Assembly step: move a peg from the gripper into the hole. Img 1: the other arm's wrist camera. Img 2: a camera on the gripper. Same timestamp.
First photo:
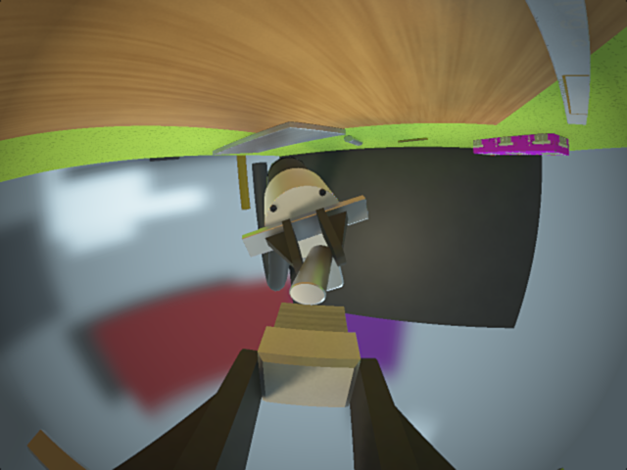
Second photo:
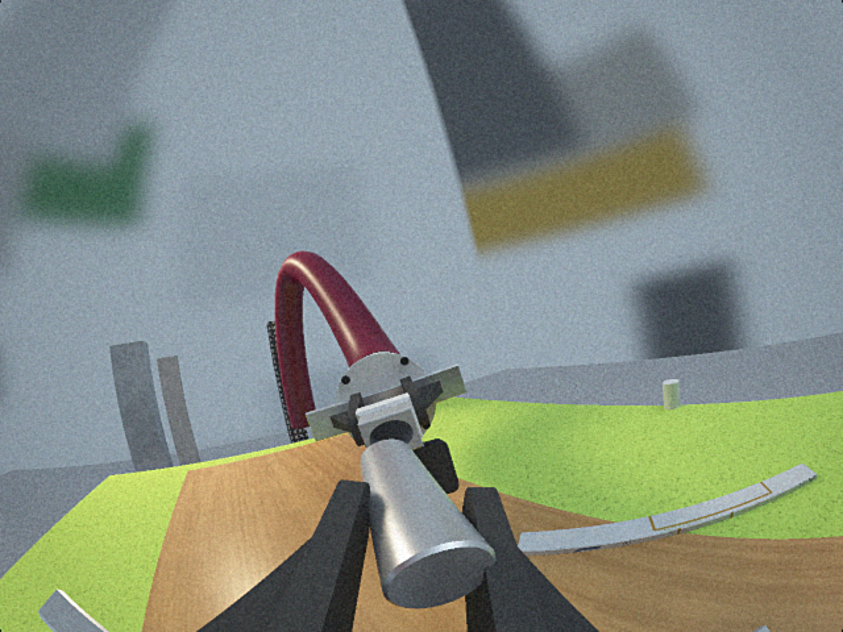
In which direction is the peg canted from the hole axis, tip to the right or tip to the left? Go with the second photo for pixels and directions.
Left

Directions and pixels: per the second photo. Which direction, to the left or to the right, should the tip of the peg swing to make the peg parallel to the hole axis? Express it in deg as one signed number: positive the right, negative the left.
6

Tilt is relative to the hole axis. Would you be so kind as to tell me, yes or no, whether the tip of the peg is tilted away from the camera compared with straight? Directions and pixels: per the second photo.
Yes

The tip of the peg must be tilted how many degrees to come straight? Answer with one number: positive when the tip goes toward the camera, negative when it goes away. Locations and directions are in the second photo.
+2°

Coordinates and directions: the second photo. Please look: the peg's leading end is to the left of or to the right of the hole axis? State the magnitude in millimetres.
Left, 2.5 mm

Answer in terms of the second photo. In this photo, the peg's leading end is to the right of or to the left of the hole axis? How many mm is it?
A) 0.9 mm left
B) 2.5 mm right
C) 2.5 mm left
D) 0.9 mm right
C

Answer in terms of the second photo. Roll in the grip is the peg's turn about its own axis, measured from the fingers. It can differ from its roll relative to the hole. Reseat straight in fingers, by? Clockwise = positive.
+20°
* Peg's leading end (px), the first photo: (307, 294)
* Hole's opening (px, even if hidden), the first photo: (311, 323)
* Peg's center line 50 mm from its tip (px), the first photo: (320, 256)
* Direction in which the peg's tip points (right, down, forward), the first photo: [-0.13, 0.22, -0.97]
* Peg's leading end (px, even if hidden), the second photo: (385, 457)
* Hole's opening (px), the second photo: (391, 436)
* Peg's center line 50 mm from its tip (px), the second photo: (428, 551)
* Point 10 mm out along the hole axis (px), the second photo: (392, 444)
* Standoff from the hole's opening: 20.8 mm
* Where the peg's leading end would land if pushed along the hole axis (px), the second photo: (384, 437)
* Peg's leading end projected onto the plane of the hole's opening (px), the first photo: (303, 323)
